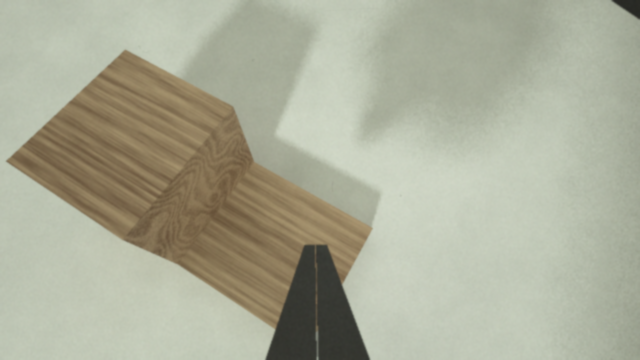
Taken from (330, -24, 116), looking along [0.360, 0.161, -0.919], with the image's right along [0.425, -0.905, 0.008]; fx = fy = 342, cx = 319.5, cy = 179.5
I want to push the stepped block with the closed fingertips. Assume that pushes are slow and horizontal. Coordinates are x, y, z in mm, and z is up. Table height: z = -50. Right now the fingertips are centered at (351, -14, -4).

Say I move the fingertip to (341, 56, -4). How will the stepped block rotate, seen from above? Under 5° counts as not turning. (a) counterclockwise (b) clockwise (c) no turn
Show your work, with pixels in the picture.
The push goes from (315, 252) to (135, 196).
In the picture, it goes mostly left.
The center of mass is at (187, 187). Projected to the push's height, it's at (168, 166).
The push's line passes below the center of mass.
Pushing left, below the center of mass, turns it clockwise.
Answer: b

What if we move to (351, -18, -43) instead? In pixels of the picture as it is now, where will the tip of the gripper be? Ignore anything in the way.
(324, 273)

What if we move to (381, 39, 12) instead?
(219, 107)

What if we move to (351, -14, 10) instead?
(315, 243)

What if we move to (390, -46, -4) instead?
(438, 196)

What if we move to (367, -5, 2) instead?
(313, 197)

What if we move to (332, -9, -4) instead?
(278, 299)

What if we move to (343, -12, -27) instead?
(304, 279)
